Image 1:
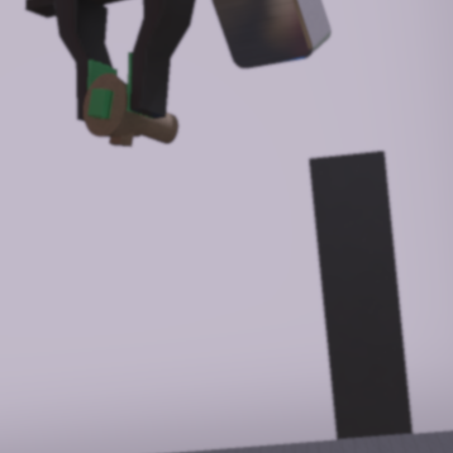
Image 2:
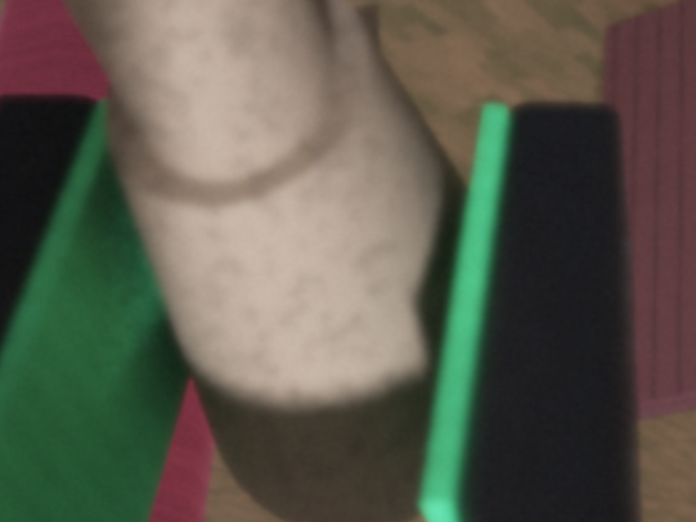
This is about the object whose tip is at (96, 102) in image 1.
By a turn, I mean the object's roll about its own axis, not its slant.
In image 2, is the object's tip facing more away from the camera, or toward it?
away
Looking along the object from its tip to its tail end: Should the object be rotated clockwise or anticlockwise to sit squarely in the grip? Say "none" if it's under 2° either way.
anticlockwise
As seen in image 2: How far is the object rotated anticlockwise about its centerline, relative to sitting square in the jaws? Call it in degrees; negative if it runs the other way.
10
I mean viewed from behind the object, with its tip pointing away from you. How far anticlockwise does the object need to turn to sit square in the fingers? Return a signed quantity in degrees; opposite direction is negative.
-10
